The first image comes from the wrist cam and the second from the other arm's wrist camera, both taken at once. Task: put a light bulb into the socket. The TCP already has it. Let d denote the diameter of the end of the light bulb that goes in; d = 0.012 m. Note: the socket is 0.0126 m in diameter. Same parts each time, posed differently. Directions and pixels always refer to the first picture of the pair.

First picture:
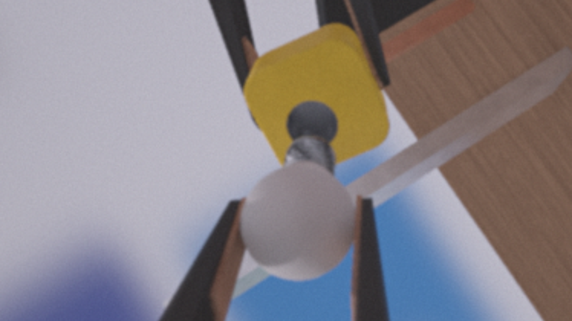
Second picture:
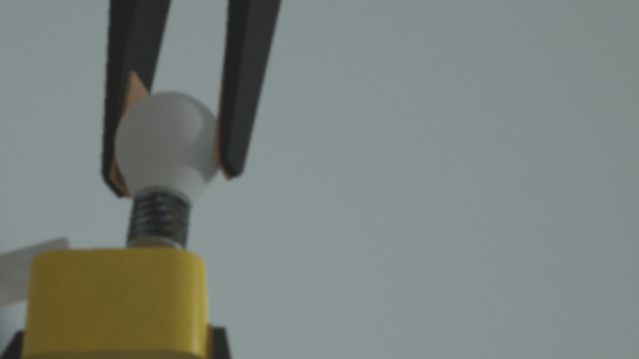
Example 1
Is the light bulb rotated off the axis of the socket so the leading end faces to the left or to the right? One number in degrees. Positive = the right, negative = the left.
2
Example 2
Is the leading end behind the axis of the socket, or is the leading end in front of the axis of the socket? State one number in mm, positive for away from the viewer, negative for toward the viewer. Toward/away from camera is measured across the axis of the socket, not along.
4.5
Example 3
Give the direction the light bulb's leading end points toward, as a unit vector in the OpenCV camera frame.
[-0.01, -0.53, 0.85]

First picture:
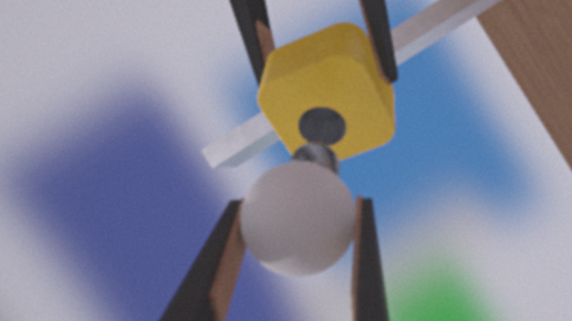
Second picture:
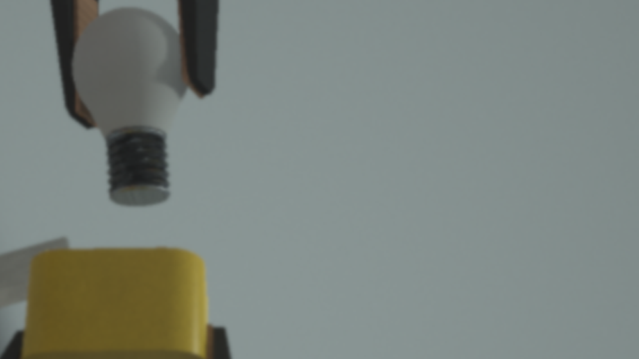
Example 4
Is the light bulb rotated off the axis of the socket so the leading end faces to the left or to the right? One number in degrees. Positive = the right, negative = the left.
4
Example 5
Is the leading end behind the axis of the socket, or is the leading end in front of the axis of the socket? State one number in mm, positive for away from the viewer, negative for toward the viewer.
-1.9
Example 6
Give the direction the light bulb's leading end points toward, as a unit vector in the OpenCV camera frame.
[0.02, -0.44, 0.90]

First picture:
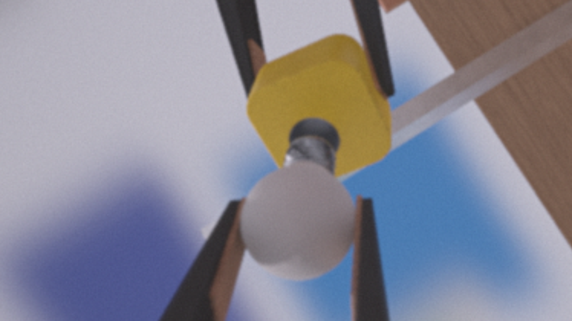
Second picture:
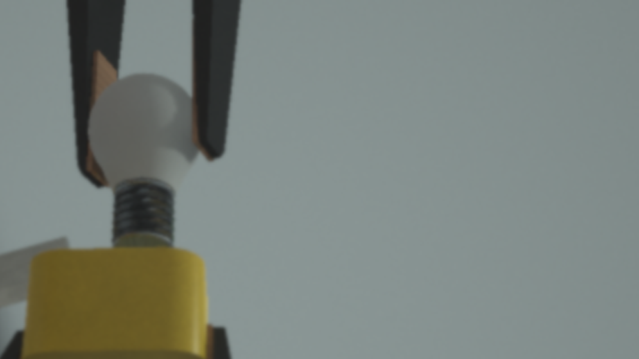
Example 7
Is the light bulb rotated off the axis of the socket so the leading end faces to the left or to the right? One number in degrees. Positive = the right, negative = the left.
0
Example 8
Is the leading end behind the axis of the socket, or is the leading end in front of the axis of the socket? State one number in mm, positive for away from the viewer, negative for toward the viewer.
0.0
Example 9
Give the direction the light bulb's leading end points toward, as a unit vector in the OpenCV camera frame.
[-0.01, -0.53, 0.85]

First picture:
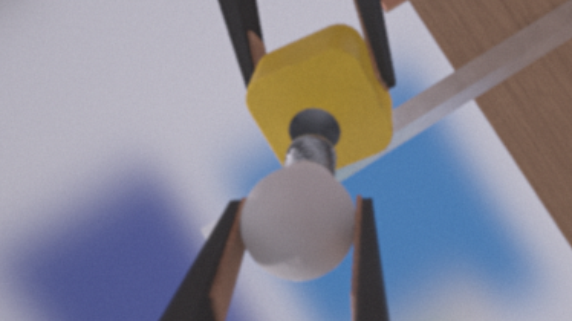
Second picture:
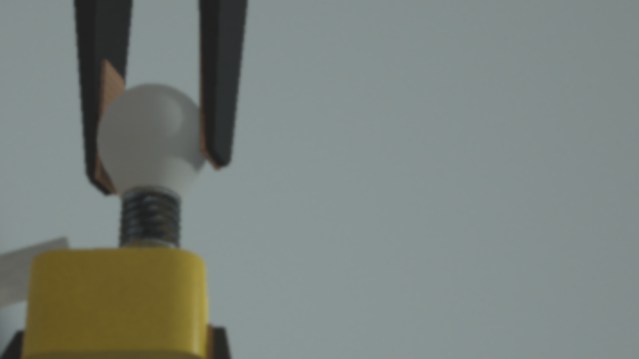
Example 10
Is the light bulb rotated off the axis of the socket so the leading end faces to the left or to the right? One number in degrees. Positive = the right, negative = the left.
0
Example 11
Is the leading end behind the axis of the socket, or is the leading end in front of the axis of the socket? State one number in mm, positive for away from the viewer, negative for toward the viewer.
2.2
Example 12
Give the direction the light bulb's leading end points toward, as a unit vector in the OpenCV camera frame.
[0.00, -0.54, 0.84]

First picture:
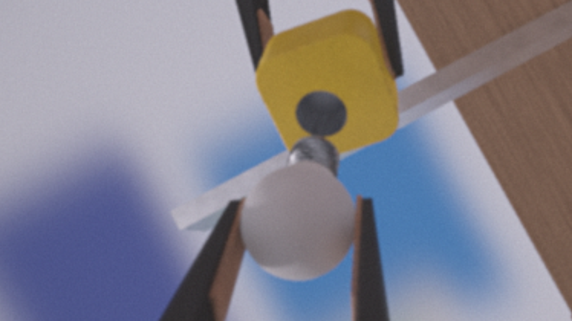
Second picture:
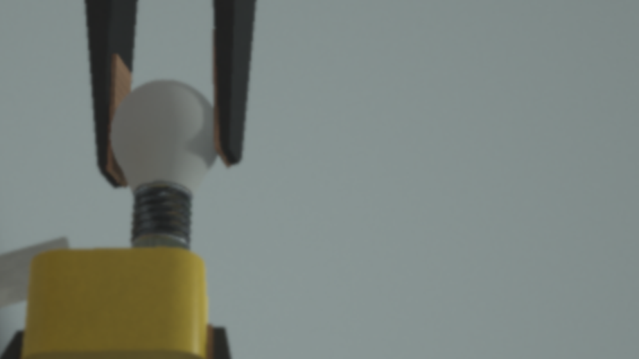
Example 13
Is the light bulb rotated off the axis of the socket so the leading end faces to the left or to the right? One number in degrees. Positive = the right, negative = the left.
2
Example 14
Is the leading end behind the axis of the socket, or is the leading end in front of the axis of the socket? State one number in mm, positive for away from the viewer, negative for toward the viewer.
5.8
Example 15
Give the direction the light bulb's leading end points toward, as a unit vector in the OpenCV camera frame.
[0.02, -0.53, 0.85]
